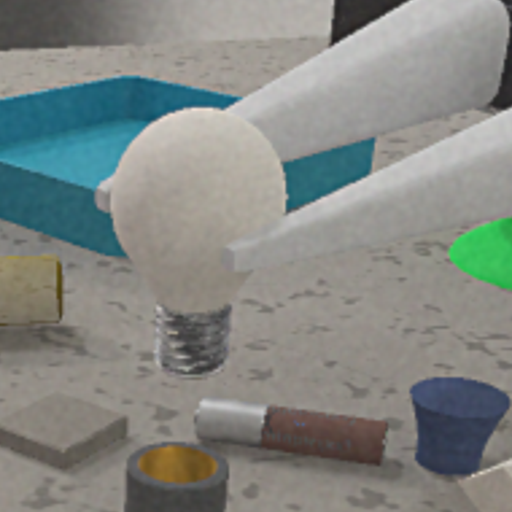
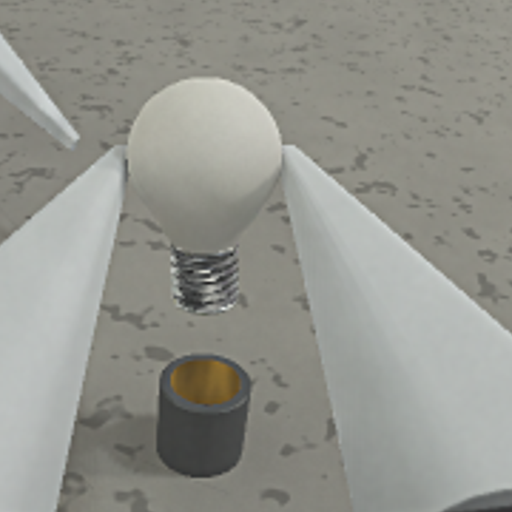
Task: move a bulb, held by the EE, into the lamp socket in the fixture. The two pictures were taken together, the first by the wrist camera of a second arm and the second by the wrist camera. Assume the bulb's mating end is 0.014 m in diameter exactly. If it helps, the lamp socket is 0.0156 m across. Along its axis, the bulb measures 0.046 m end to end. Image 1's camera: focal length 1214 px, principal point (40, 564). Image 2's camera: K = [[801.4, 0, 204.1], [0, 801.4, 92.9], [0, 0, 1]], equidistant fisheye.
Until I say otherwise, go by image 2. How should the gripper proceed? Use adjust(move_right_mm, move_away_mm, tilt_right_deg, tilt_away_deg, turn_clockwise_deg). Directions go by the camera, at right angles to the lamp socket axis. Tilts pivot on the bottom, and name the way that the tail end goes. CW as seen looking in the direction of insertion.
adjust(1.9, 0.1, 4, -6, 0)
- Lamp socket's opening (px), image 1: (177, 464)
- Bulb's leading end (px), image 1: (191, 362)
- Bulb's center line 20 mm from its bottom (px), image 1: (195, 263)
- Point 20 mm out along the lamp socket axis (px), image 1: (183, 370)
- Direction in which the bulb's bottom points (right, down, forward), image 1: [0.04, 0.77, 0.64]
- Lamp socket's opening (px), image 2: (205, 381)
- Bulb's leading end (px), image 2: (204, 299)
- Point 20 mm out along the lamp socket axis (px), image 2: (212, 309)
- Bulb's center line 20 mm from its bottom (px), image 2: (204, 210)
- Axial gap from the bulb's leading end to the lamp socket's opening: 0.022 m
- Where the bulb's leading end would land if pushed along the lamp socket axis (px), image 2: (197, 380)
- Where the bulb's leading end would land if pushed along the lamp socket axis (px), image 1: (184, 467)
